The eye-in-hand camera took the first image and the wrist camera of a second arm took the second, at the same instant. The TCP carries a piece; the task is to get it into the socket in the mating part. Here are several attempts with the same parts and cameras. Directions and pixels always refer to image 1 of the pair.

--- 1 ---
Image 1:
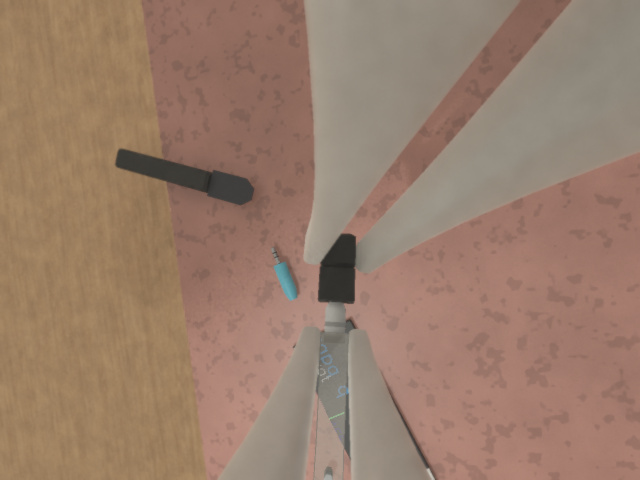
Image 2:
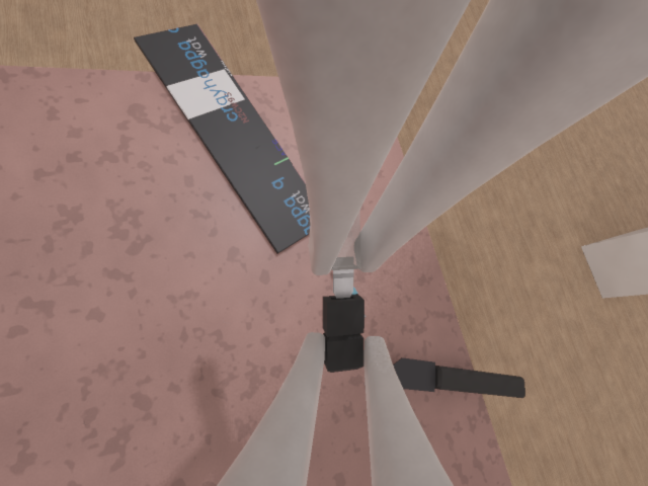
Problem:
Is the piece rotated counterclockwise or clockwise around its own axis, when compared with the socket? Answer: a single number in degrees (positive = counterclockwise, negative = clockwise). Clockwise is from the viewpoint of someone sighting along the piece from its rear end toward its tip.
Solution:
0

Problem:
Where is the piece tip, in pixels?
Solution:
(336, 302)

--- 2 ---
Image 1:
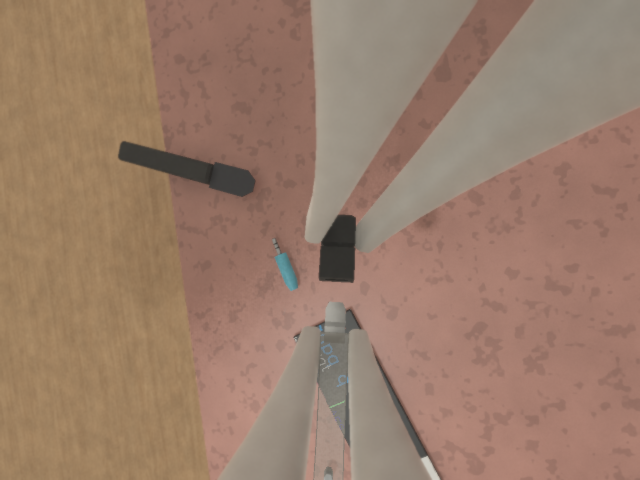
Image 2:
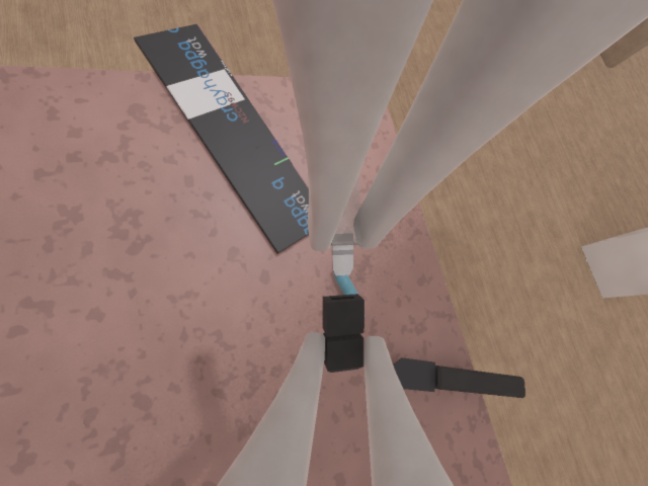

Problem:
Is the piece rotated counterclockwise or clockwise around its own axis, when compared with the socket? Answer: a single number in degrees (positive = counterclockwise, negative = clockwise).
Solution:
0

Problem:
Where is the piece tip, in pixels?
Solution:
(336, 302)

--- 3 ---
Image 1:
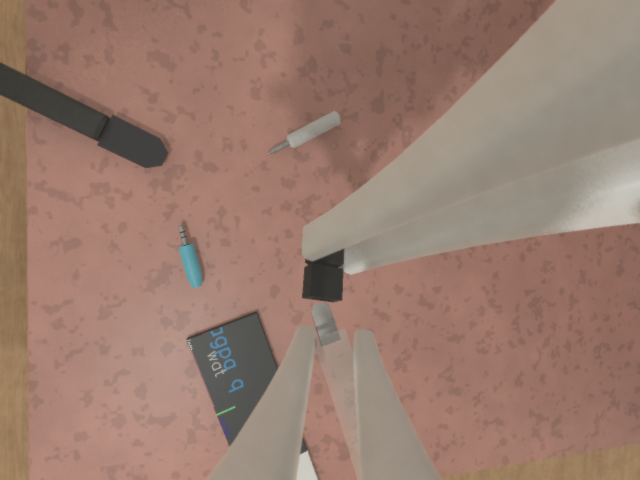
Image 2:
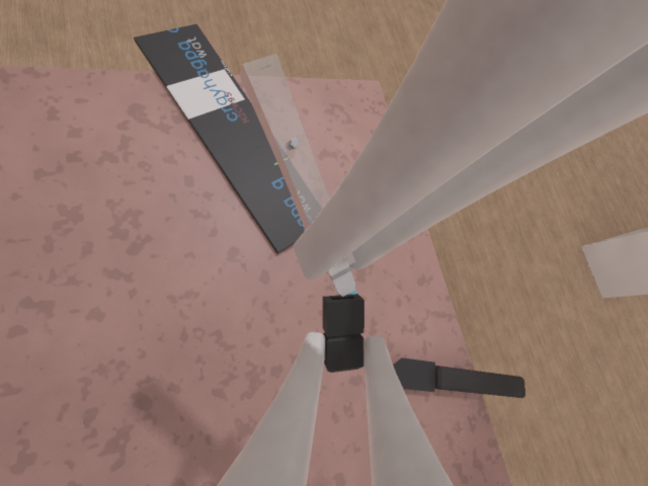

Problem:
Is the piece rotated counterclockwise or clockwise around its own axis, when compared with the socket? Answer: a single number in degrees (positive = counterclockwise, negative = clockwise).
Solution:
7

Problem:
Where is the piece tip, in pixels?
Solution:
(318, 304)

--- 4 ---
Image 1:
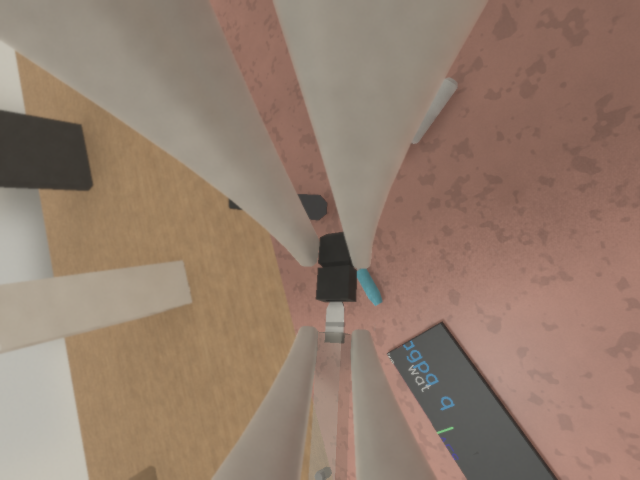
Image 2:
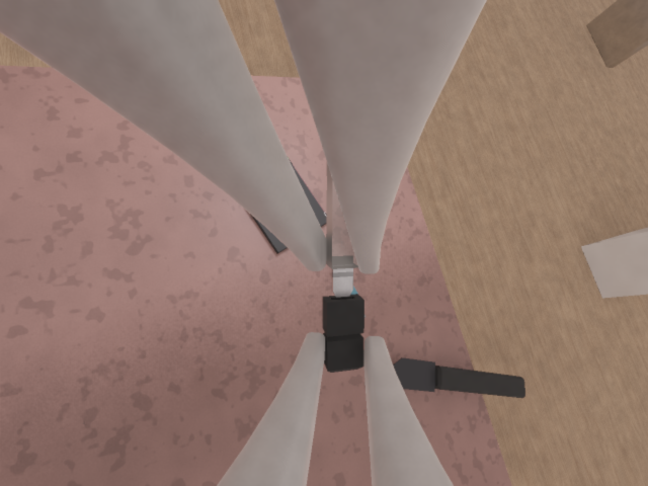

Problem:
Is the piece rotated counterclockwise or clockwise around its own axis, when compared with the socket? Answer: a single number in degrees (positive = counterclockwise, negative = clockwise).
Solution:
0

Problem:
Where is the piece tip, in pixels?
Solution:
(336, 302)

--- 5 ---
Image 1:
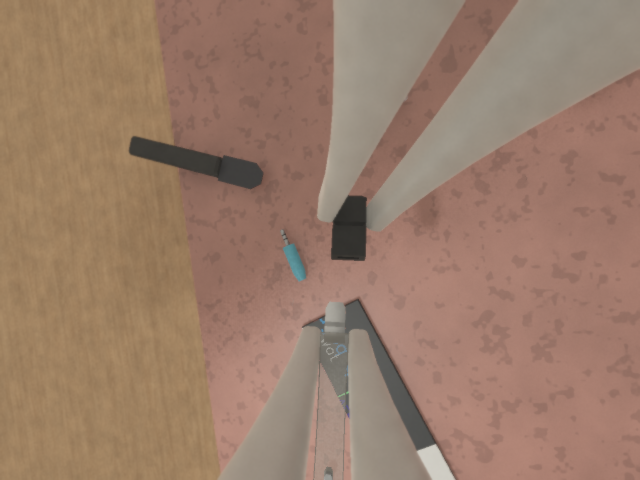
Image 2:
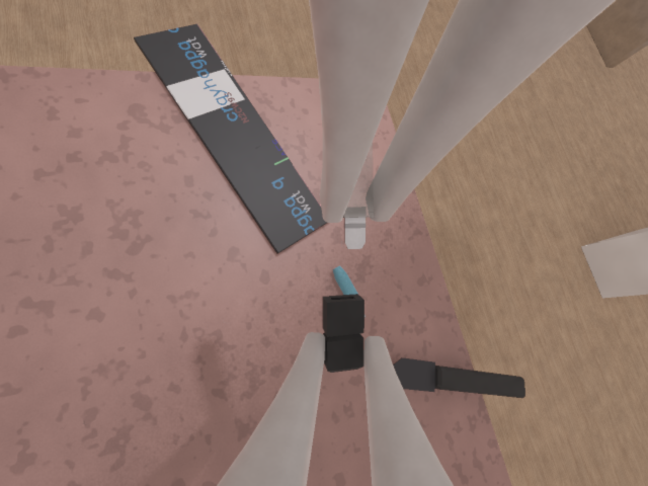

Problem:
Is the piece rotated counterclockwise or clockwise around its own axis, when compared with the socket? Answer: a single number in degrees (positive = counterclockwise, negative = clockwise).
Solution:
-1

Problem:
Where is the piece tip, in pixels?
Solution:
(336, 302)
